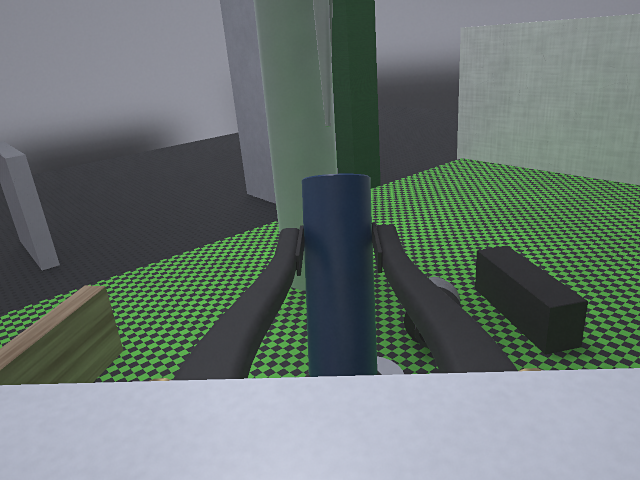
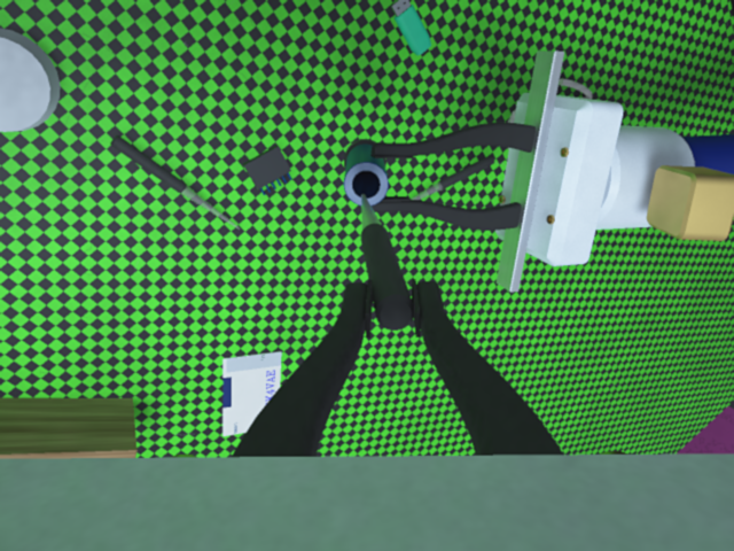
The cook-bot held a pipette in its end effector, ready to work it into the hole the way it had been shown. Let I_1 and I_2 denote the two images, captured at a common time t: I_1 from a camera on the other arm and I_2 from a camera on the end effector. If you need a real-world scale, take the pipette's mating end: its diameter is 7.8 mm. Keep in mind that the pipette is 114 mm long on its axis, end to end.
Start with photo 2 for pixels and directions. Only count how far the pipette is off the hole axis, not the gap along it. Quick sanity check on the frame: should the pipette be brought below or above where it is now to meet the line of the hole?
Above

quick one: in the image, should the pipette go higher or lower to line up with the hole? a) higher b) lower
a

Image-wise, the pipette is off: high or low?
Low

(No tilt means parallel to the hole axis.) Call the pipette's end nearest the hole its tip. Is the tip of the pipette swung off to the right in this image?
No.

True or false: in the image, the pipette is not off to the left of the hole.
False

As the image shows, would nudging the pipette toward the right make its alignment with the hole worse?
No

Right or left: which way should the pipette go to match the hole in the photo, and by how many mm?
Right, 1.4 mm
